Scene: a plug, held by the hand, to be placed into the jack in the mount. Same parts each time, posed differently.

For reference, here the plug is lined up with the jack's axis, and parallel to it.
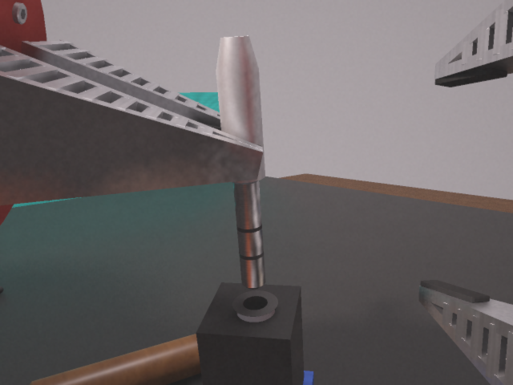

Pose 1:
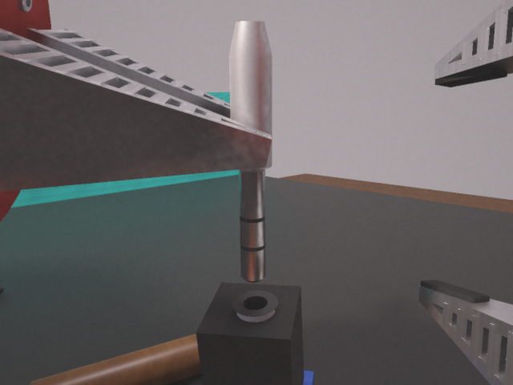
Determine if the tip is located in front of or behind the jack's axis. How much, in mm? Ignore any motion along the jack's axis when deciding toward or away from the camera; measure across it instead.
2 mm in front
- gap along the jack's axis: 9 mm

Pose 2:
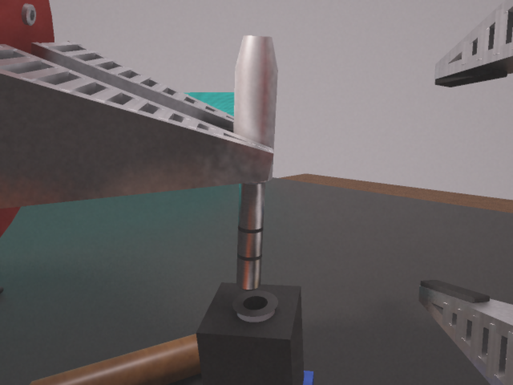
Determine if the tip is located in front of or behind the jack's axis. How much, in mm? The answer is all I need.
1 mm in front
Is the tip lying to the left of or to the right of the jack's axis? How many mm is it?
1 mm left
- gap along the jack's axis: 6 mm

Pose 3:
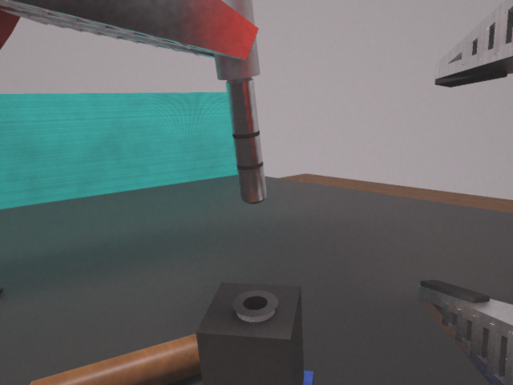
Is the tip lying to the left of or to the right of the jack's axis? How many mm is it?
2 mm right
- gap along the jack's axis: 29 mm

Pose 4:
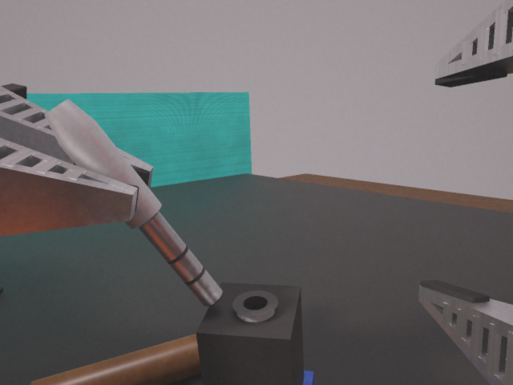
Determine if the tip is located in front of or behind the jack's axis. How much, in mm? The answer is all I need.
2 mm behind
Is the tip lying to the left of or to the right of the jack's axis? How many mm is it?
11 mm left
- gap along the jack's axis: 1 mm

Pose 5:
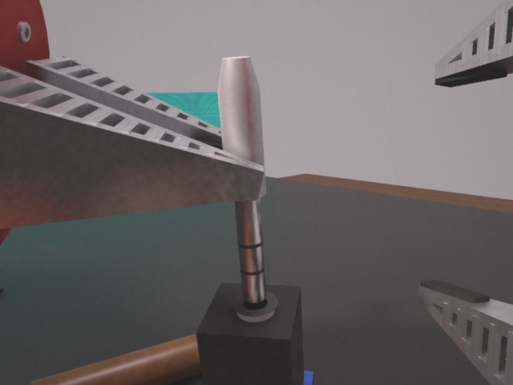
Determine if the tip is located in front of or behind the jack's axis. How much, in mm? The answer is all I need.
0 mm
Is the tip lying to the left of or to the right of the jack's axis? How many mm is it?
0 mm
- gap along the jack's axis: 1 mm

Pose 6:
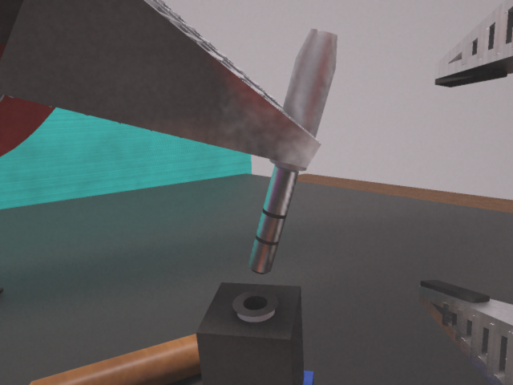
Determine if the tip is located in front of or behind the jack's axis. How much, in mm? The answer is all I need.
3 mm behind
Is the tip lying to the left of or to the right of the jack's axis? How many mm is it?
2 mm right
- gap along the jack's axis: 8 mm

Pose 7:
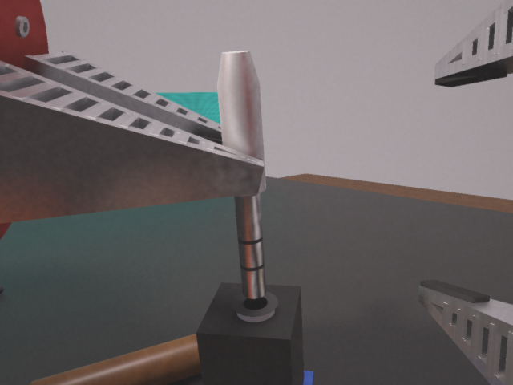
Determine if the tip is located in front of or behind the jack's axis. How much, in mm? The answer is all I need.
0 mm
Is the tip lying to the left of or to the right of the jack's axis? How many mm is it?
0 mm
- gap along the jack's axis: 2 mm
